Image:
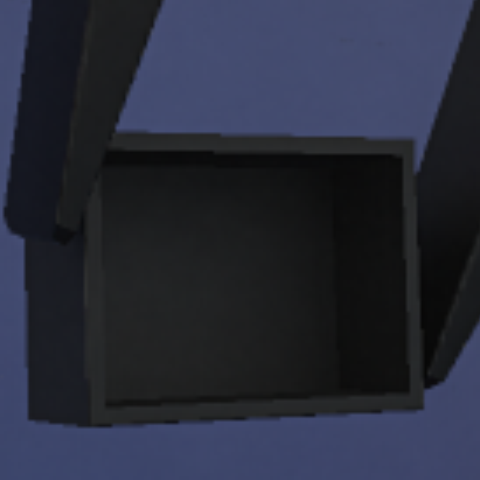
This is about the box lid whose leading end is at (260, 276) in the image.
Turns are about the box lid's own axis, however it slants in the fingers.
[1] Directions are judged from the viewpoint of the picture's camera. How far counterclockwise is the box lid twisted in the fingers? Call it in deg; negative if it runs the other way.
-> 20.2
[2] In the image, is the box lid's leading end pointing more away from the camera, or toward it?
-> toward
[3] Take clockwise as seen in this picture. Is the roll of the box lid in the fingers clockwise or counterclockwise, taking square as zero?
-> counterclockwise
